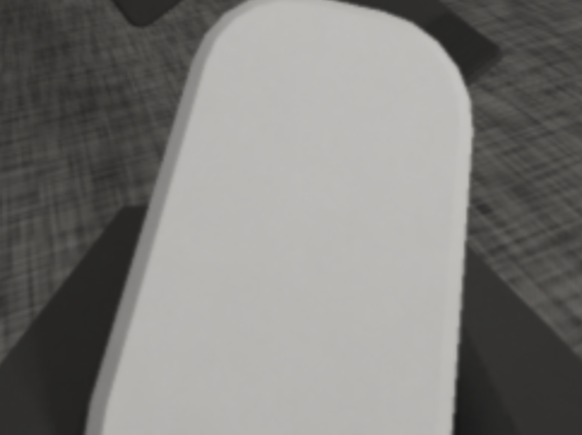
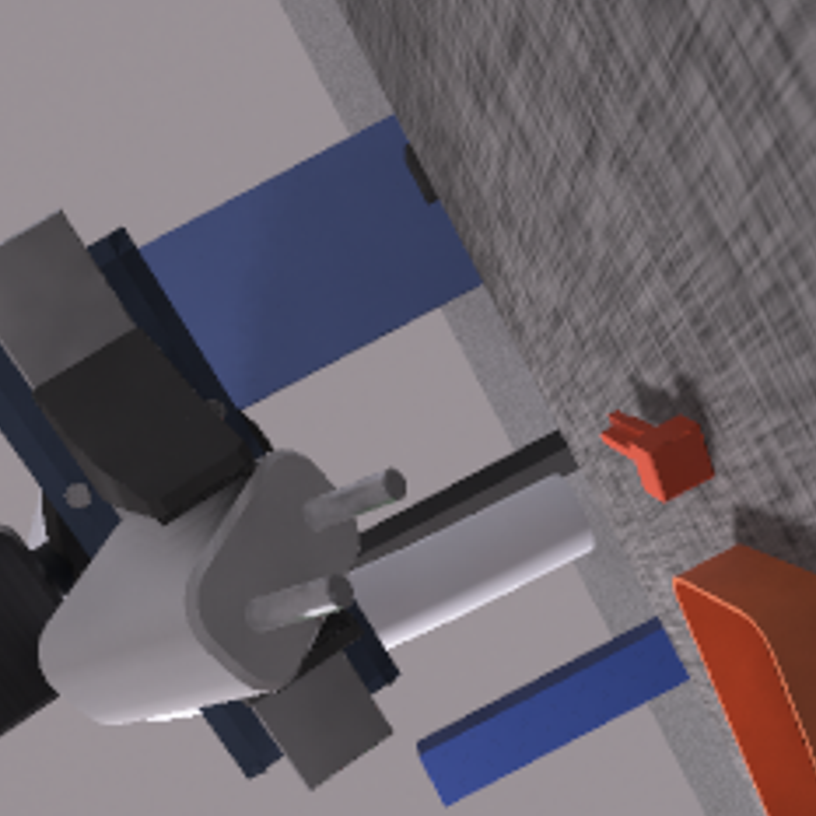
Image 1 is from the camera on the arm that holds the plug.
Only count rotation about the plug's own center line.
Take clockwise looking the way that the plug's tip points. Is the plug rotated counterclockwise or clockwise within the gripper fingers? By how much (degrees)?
clockwise, 15°
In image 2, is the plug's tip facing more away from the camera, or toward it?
toward
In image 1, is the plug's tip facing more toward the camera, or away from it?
away
